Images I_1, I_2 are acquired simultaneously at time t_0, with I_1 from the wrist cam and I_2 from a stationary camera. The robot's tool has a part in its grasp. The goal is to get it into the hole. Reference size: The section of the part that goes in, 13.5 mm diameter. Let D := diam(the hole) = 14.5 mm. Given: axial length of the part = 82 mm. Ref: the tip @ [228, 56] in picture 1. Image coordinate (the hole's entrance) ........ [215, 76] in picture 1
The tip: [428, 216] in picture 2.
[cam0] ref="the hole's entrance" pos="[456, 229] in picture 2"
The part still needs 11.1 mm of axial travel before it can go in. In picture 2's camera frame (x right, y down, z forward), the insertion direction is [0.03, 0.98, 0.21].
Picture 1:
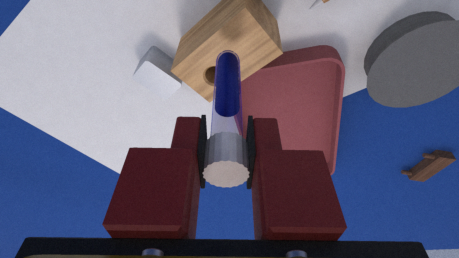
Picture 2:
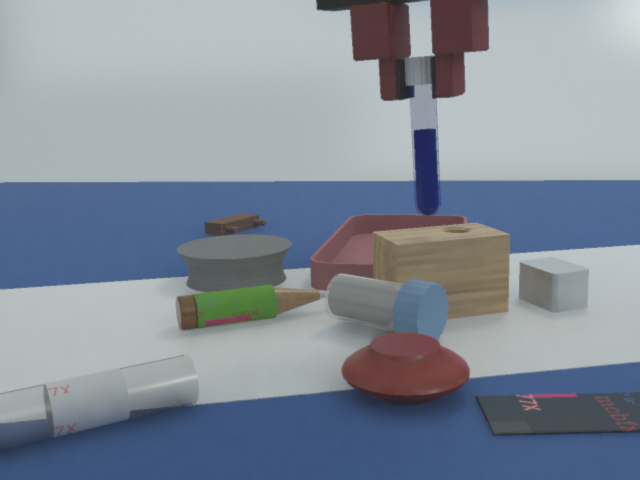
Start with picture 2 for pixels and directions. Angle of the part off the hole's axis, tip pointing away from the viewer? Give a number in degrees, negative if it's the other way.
2
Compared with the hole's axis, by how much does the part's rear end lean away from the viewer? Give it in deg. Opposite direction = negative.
-2
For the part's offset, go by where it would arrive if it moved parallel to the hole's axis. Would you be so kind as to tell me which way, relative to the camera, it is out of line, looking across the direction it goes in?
Toward the camera
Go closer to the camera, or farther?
Farther.
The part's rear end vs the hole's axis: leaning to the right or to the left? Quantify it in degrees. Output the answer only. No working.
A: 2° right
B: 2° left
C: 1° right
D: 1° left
B
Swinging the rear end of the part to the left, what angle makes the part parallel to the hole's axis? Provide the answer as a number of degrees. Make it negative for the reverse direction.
-2
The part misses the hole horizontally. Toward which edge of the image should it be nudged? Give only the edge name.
right
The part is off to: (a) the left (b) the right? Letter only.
a
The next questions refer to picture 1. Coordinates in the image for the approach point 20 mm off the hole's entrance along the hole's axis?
[213, 96]
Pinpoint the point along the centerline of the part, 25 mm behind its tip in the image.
[227, 81]
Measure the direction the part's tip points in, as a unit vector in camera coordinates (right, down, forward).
[0.00, -0.71, 0.70]
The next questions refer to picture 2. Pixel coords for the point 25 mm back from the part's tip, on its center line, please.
[426, 169]
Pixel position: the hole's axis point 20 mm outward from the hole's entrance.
[456, 193]
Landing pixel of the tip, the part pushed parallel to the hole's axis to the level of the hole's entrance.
[428, 237]
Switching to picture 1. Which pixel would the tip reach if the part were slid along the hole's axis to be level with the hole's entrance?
[228, 46]
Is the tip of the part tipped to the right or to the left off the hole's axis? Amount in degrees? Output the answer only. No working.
2° left
